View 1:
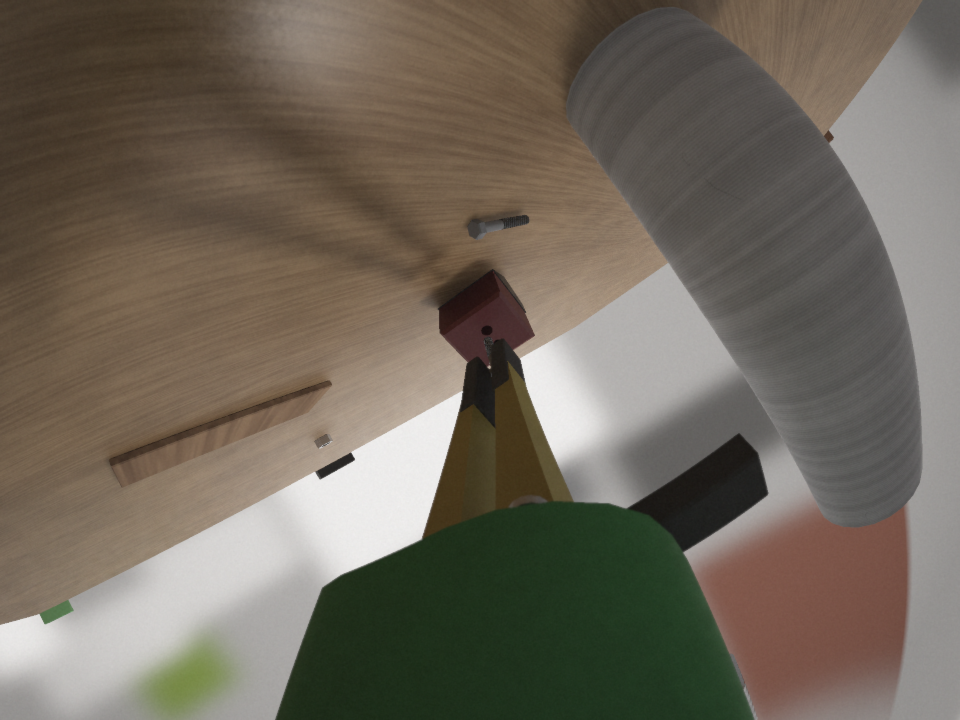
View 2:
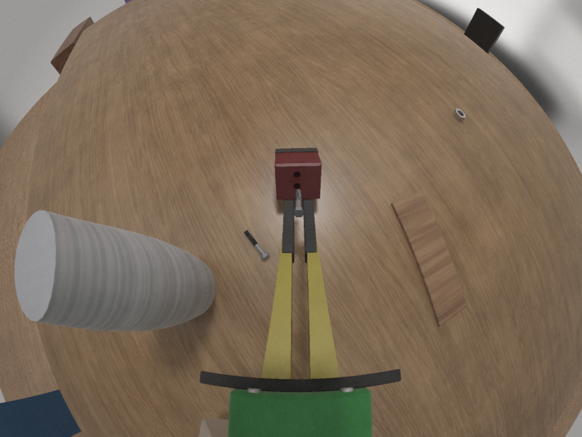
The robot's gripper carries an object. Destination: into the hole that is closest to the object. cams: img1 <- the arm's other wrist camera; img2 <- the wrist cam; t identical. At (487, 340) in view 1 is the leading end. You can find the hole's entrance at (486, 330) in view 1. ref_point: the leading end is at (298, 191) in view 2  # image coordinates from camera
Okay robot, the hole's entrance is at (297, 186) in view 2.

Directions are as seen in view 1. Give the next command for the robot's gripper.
Move the object 0.6 mm to the right. Then push it straight in.
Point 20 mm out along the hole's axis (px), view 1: (492, 354)
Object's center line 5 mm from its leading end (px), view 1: (489, 345)
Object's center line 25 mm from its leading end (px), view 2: (298, 210)
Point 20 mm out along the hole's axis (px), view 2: (298, 199)
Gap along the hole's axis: 8.2 mm
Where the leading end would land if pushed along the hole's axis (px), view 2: (297, 186)
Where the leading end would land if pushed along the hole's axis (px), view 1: (485, 331)
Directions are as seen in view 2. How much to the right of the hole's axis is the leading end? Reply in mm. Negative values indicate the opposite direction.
0.6
